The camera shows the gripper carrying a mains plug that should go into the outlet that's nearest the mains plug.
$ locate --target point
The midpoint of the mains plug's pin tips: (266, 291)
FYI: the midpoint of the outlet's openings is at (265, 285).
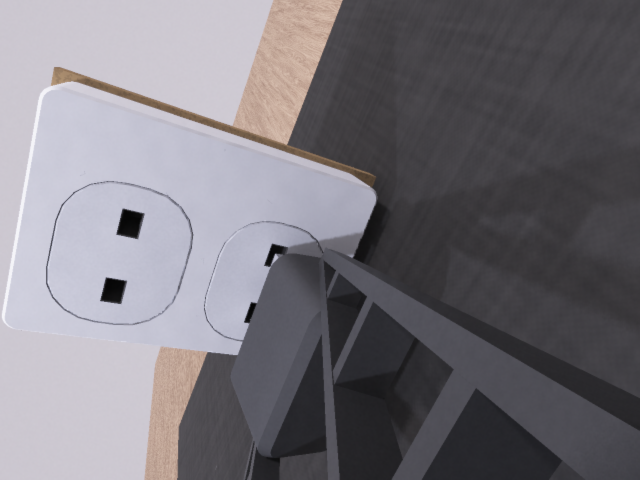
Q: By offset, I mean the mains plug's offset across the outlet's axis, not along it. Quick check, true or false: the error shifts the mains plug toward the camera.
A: False
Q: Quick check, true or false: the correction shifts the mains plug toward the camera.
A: True
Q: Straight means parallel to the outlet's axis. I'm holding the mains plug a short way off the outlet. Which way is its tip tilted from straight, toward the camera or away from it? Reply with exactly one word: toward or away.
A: toward
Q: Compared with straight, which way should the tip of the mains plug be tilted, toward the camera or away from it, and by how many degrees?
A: Away from the camera, 6.6°
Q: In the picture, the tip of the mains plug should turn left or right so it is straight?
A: right
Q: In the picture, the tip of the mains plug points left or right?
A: left
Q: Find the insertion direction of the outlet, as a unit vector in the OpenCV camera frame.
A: [-0.30, -0.38, 0.87]
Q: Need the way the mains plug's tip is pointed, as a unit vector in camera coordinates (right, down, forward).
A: [-0.43, -0.43, 0.79]
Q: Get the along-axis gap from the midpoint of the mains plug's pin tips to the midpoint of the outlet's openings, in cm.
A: 0.16 cm
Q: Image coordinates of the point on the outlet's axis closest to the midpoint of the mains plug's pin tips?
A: (266, 288)
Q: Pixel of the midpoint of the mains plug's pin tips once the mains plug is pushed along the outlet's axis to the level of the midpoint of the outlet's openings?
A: (265, 288)
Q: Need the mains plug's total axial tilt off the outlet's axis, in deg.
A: 9.3°
